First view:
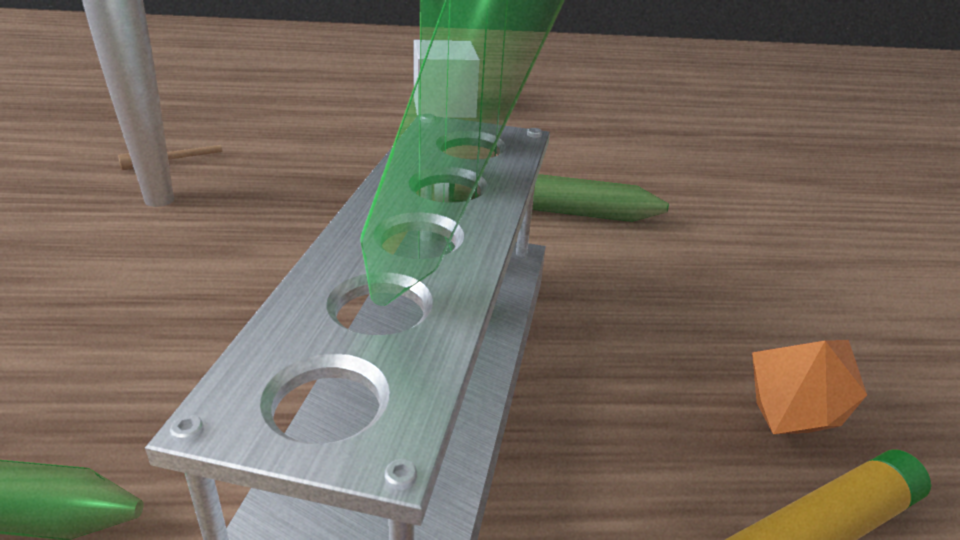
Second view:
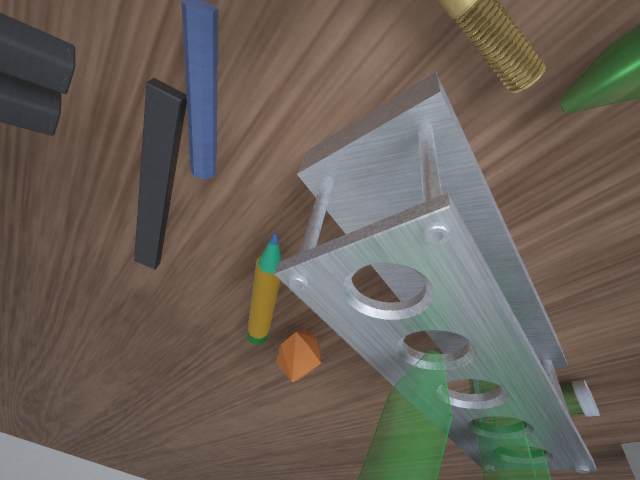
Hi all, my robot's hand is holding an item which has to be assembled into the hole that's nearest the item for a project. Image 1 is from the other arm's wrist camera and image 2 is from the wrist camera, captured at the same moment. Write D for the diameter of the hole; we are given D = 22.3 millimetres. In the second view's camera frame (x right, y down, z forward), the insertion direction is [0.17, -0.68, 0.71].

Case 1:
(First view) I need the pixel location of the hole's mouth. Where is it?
[380, 301]
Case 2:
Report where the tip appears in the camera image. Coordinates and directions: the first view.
[380, 298]
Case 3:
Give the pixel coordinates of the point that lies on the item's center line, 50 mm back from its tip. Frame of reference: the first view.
[449, 132]
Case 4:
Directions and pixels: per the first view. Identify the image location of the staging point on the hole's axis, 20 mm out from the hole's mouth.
[377, 232]
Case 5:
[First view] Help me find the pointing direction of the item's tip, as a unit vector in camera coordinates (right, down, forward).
[-0.37, 0.70, 0.61]
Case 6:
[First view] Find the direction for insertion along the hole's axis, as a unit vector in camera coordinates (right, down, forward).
[-0.06, 0.83, 0.56]
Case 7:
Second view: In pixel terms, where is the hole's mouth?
[435, 351]
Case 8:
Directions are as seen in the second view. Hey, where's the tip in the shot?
[435, 354]
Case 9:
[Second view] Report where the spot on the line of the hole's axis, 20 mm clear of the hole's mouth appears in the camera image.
[440, 412]
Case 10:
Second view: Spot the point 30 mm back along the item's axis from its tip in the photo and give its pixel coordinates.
[407, 445]
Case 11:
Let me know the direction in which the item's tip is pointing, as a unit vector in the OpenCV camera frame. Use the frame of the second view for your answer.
[0.46, -0.72, 0.52]
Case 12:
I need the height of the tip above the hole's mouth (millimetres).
1 mm
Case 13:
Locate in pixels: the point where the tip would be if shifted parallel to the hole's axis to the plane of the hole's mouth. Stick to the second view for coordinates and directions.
[435, 351]
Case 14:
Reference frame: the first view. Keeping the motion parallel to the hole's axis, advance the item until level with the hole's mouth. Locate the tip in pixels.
[380, 301]
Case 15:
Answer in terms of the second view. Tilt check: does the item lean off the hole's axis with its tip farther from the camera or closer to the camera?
closer
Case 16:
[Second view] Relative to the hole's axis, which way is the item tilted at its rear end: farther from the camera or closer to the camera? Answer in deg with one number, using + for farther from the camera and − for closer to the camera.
5
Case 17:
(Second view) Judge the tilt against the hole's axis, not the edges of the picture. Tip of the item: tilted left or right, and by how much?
Right by 19°
